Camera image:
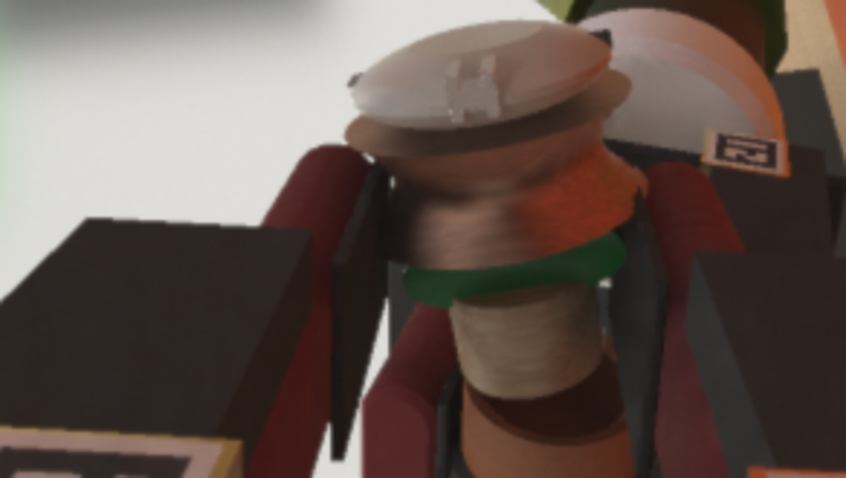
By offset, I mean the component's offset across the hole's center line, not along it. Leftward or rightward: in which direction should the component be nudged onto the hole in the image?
Rightward
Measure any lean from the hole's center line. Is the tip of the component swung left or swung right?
It's swung right.
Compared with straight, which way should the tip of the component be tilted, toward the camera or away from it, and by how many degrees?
Away from the camera, 7°
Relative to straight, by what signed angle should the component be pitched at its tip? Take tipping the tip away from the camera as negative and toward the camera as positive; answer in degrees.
-7°
